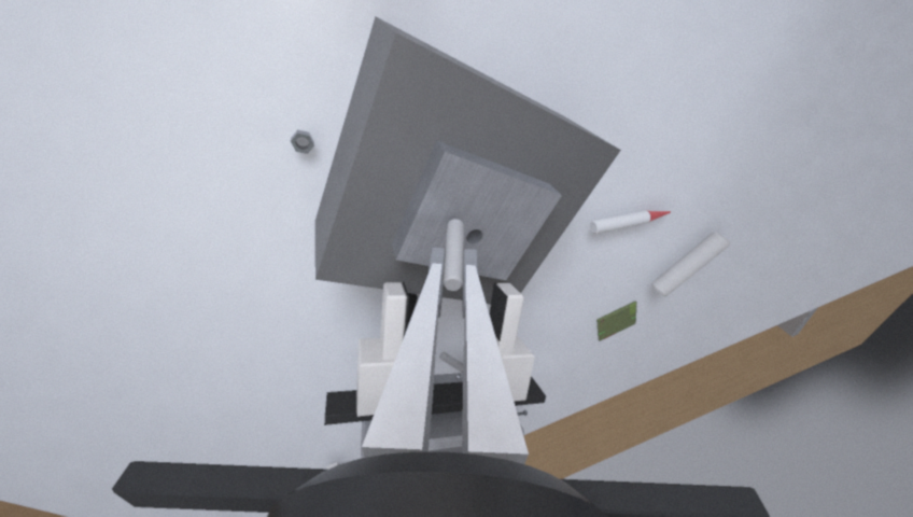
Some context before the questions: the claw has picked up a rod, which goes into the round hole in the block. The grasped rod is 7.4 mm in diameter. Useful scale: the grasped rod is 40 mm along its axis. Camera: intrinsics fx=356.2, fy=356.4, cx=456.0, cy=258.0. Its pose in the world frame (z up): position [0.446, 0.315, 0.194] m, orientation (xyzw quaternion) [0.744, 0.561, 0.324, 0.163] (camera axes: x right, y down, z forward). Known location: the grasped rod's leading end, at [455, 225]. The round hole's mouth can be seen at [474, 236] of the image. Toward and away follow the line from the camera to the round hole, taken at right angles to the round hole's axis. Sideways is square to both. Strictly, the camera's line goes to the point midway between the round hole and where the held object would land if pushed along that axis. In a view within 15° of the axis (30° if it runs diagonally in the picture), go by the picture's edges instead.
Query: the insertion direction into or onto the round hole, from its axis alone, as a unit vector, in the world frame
[0.00, 0.00, -1.00]
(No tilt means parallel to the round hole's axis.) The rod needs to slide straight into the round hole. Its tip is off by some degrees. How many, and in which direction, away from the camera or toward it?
10 degrees, away from the camera.
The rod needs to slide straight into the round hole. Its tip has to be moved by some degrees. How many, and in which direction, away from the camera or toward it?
10 degrees, toward the camera.
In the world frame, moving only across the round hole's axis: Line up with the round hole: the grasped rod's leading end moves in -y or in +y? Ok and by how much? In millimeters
8.1 mm +y
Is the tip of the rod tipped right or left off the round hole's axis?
Right
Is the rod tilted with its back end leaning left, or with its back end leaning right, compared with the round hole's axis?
Left
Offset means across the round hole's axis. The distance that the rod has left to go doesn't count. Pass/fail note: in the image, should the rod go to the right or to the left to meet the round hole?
To the right
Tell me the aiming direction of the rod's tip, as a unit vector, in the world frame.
[0.08, 0.31, -0.95]
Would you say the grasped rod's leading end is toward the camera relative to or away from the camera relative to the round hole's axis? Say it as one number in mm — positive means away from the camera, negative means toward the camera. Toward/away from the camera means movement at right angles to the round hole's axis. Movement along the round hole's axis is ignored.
-12.5
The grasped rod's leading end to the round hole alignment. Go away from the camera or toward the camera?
Away
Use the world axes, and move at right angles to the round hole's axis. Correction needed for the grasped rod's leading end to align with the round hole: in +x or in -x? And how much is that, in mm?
10.8 mm +x
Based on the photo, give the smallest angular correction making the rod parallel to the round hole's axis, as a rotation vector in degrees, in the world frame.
[-18, 5, 0]
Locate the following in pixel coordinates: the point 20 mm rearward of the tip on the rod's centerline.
[454, 251]
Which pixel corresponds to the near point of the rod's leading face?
[453, 220]
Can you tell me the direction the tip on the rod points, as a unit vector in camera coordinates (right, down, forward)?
[0.02, -0.61, 0.79]
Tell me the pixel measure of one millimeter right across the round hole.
2.1
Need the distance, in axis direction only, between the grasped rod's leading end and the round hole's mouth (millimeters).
1.1
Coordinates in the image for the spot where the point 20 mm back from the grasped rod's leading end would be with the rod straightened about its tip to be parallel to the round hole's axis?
[470, 251]
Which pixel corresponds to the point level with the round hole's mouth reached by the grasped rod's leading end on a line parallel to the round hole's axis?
[454, 223]
